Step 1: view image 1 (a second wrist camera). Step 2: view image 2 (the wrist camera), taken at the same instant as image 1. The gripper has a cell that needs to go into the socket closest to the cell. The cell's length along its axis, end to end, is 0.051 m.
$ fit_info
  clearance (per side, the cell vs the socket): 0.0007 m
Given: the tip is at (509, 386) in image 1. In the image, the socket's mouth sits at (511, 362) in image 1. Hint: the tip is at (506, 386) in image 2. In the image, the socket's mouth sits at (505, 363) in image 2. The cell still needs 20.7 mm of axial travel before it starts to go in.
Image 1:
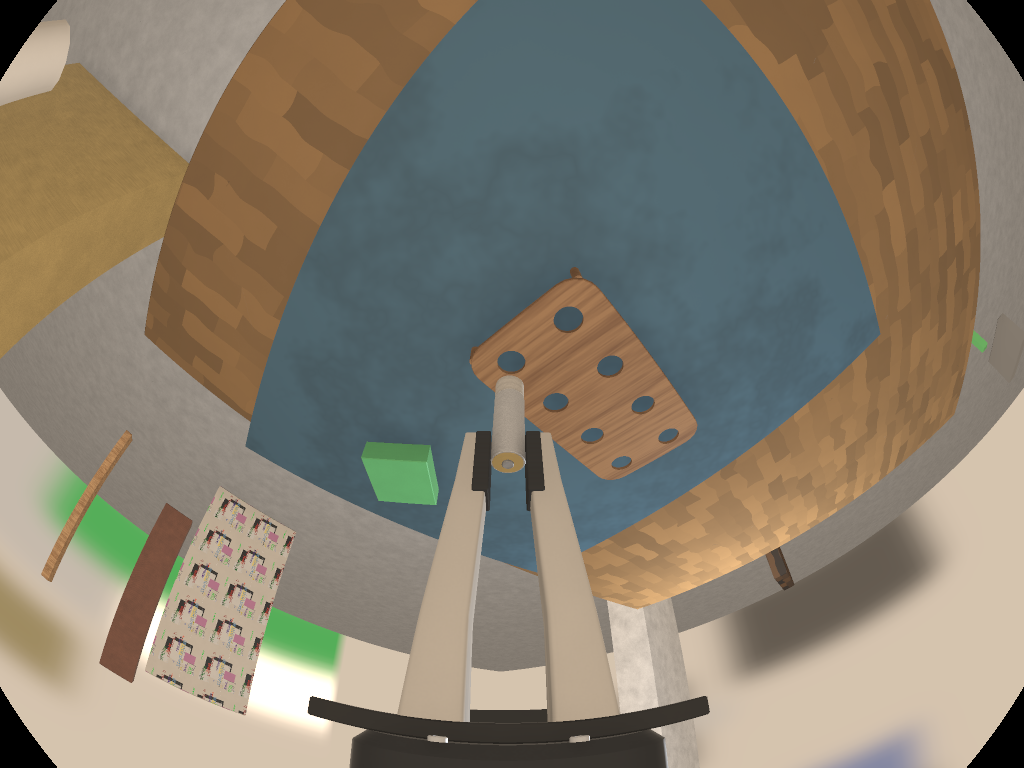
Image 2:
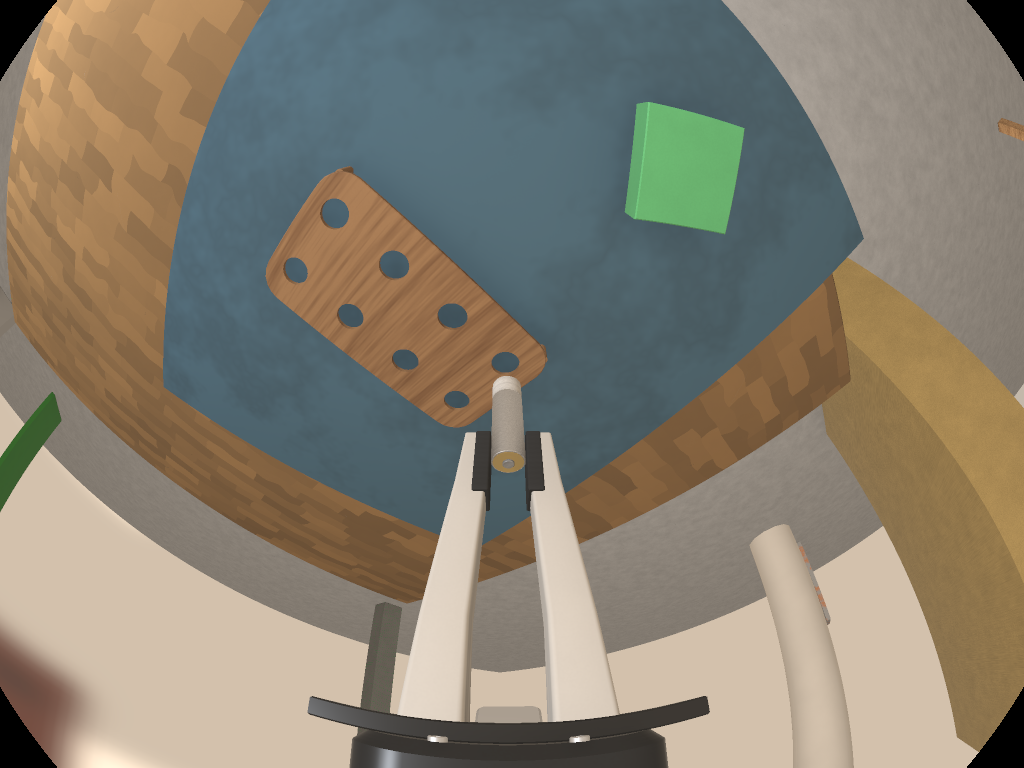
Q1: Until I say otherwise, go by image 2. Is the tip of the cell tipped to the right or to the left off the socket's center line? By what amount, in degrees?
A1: 1° left
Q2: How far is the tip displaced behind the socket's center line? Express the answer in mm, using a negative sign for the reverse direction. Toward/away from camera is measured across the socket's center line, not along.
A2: 0
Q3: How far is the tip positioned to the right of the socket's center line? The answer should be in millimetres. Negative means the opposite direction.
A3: 1
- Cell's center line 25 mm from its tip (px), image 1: (508, 420)
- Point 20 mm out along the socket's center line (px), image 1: (511, 385)
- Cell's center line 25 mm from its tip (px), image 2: (507, 420)
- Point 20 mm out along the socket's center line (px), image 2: (505, 386)
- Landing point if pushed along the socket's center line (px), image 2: (506, 363)
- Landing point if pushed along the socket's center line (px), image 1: (509, 362)
